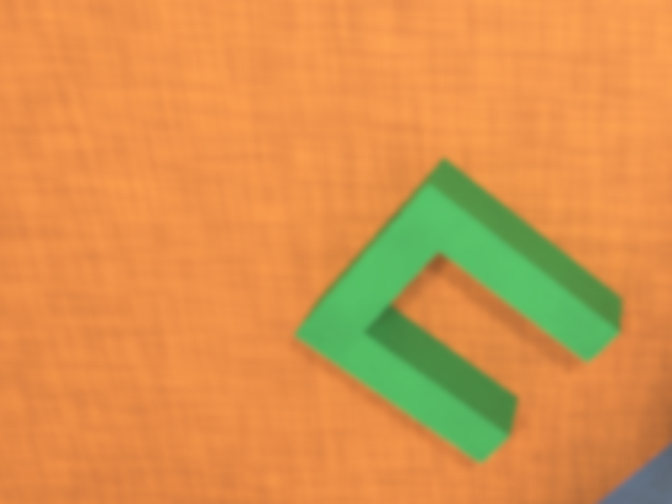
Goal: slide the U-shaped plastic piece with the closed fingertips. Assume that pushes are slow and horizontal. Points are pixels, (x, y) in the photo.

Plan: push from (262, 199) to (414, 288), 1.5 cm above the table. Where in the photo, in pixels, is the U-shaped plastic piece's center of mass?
(448, 304)

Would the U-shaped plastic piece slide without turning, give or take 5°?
Yes
